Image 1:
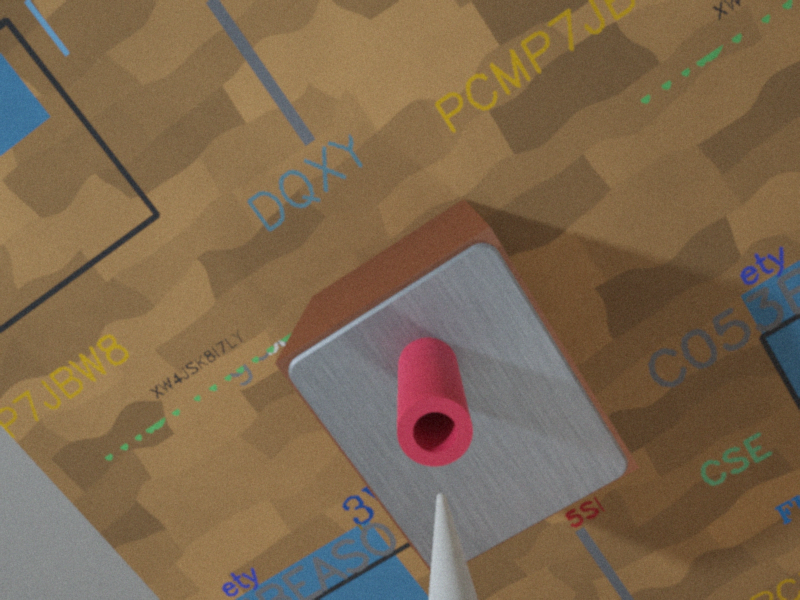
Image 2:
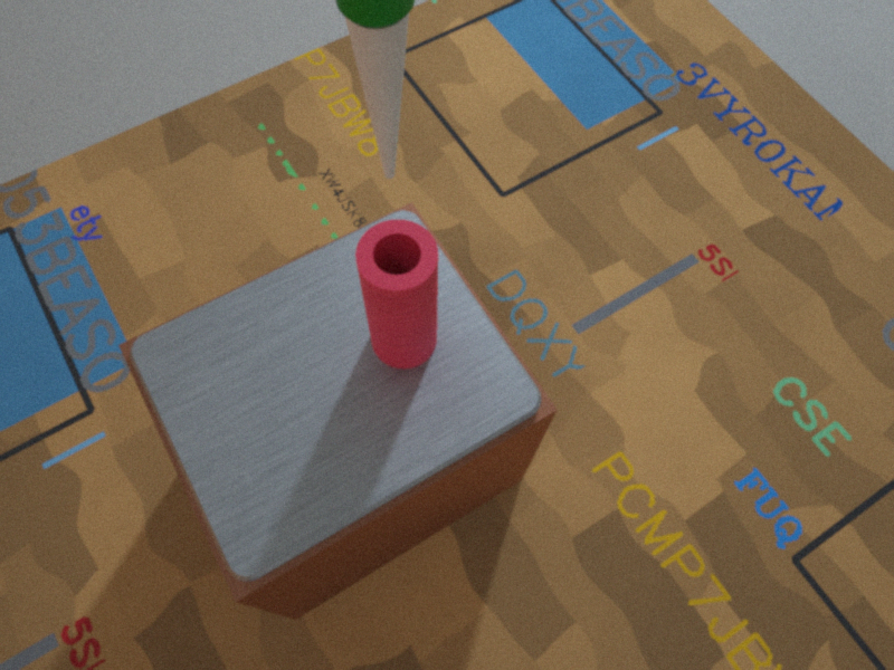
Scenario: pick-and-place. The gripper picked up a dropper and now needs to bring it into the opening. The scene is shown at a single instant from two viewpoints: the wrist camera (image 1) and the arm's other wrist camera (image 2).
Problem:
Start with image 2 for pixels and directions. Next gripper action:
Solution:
It's lined up and straight, so guide it straight in.
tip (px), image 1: [441, 497]
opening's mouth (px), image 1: [434, 432]
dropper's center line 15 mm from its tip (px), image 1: [447, 555]
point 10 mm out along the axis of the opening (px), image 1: [437, 456]
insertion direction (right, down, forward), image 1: [0.00, -0.25, 0.97]
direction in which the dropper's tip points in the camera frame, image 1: [0.00, -0.25, 0.97]
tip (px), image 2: [389, 174]
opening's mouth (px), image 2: [397, 253]
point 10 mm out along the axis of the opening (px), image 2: [394, 223]
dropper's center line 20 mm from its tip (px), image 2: [381, 78]
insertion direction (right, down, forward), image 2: [-0.02, 0.42, 0.91]
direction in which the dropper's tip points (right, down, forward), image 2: [-0.02, 0.42, 0.91]
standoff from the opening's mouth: 23.5 mm
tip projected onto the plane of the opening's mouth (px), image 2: [396, 253]
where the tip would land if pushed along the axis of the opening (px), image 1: [434, 432]
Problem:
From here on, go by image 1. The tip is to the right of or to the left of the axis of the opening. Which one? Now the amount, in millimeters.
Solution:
0.1 mm left
